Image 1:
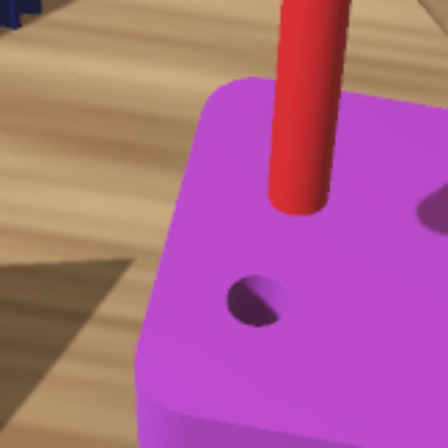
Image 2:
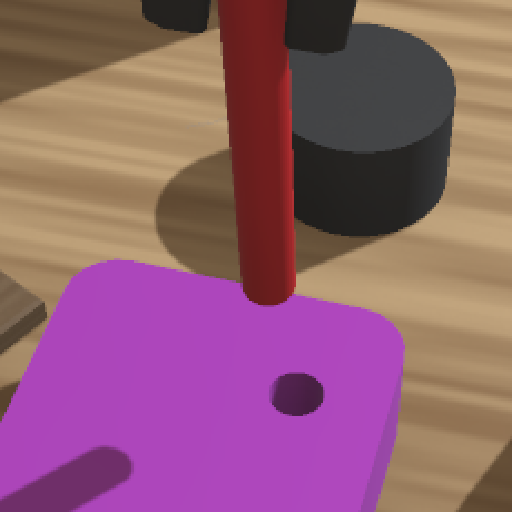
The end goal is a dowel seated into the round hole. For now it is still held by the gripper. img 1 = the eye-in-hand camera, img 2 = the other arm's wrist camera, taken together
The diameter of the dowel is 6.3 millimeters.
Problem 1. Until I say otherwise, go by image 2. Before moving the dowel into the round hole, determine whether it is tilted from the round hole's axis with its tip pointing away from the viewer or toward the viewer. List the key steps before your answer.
If it were straight, the dowel would be seen about 42° from end-on
It's seen about 34° from end-on
Its tail end leans 42 - 34 = 8° toward the viewer, so its tip points away from the viewer
Answer: Away
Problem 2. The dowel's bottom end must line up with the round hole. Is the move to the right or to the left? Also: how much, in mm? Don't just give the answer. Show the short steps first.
Tip at (268, 283), round hole at (296, 394)
Gap along the axis ≈ 20.1 mm
Pushed straight in, it lands at (271, 389)
Its miss has a component of 25.1 px to the left
Scale that way ≈ 7.84 px/mm
Offset = 25.1 / 7.84 = 3.2 mm
Answer: 3.2 mm right
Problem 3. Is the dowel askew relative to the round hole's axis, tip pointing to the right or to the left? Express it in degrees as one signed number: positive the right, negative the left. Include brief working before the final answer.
Tip at (268, 283)
30 mm back along its center line: (259, 110)
If it were straight, that would be at (263, 80)
The difference has a component of 5.0 px to the left
At about 10.08 px/mm, that's 5.0 / 10.08 = 0.5 mm
Its tail end leans asin(0.5 / 30) = 1° that way, so its tip points to the right
Answer: 1
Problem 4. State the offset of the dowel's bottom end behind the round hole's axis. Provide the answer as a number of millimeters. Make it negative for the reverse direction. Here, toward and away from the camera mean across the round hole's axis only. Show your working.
Image 2: tip at (268, 283), round hole at (296, 394)
Image 1: tip at (297, 194), round hole at (257, 300)
Let g be the gap along the axis, d the offset away from image 2's camera, and s the offset to the right in image 2
s ≈ -3.2 mm
In image 2 it looks 12.9 mm out along the axis: 0.61 g + 0.79 d + 0.01 s = 12.9
In image 1 it looks 11.2 mm out along the axis: 0.56 g - 0.81 d - 0.13 s = 11.2
Solving: g = 20.3 mm, d = 0.7 mm
Answer: 0.7
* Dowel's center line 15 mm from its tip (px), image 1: (308, 80)
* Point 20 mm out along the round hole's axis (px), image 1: (266, 191)
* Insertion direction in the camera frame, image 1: [-0.07, 0.58, 0.81]
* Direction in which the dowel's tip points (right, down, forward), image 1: [-0.07, 0.68, 0.73]
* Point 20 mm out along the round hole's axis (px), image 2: (296, 288)
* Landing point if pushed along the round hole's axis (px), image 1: (285, 304)
